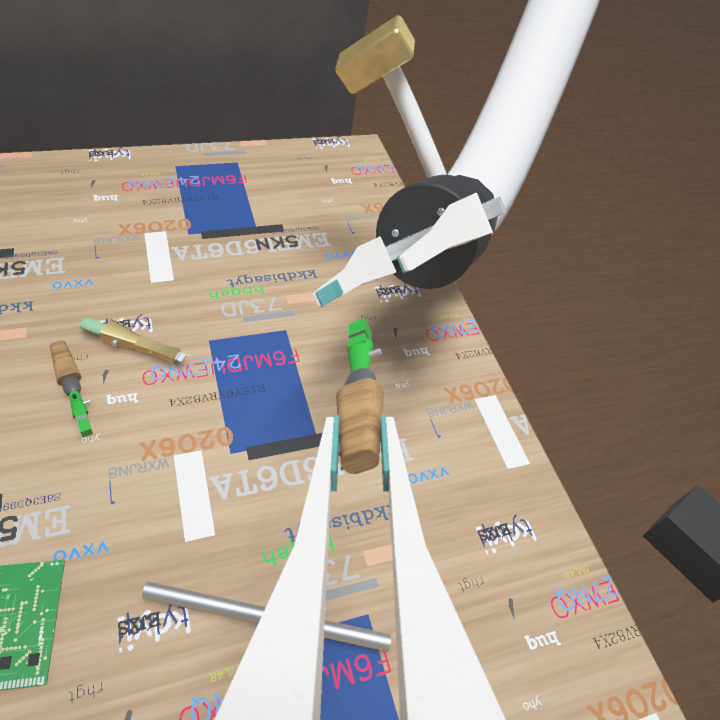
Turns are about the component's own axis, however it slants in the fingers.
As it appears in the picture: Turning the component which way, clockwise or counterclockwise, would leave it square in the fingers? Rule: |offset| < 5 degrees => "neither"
clockwise
